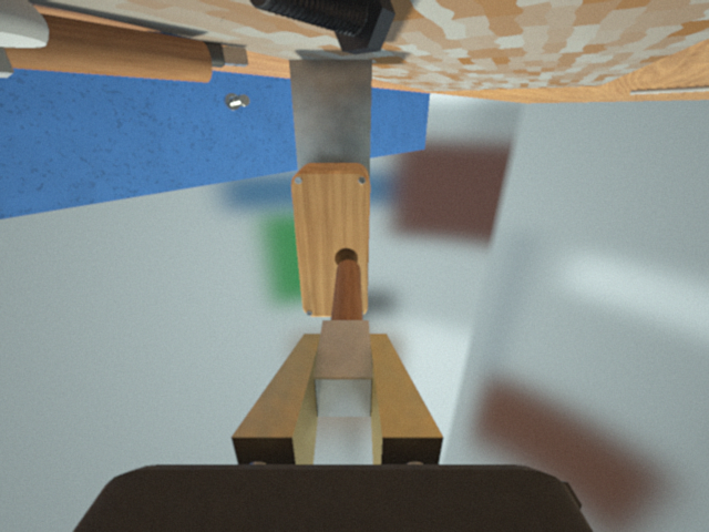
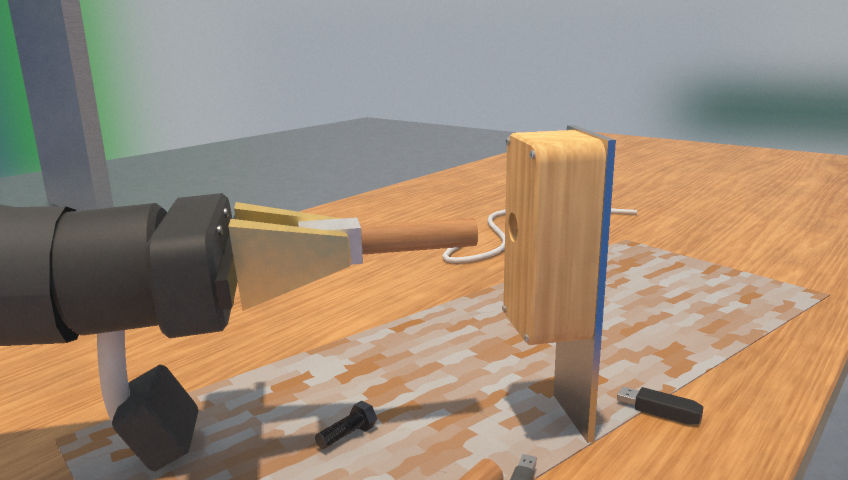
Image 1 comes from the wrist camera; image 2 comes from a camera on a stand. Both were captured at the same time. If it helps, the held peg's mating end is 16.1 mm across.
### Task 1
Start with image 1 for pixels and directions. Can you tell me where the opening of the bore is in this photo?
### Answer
[346, 258]

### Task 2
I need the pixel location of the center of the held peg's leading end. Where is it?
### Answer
[348, 270]

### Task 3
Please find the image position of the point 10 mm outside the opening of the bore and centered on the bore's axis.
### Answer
[346, 265]

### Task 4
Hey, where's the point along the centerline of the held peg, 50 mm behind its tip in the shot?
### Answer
[346, 317]

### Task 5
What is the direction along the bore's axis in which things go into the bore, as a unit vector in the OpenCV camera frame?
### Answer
[0.00, -0.45, 0.89]

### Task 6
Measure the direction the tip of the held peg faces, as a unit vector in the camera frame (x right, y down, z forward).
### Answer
[0.00, -0.45, 0.89]

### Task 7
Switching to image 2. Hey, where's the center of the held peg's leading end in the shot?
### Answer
[474, 232]

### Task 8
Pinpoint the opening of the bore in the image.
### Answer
[513, 227]

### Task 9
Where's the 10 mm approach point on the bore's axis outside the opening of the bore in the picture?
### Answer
[496, 228]

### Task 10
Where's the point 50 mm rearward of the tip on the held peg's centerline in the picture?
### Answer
[387, 238]

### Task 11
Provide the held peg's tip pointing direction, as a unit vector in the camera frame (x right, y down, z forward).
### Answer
[0.98, -0.07, 0.17]

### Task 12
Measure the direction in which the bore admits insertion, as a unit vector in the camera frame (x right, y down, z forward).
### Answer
[0.98, -0.07, 0.17]

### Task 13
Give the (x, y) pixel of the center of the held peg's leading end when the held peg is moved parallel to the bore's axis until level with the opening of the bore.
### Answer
[511, 229]

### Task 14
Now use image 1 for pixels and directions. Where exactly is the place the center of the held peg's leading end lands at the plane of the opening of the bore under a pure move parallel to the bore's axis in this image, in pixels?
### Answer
[349, 256]

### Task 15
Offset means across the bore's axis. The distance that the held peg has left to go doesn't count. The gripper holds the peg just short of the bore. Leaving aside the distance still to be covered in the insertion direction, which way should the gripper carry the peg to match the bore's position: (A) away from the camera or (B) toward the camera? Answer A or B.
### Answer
A

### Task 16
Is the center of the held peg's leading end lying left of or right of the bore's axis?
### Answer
Right
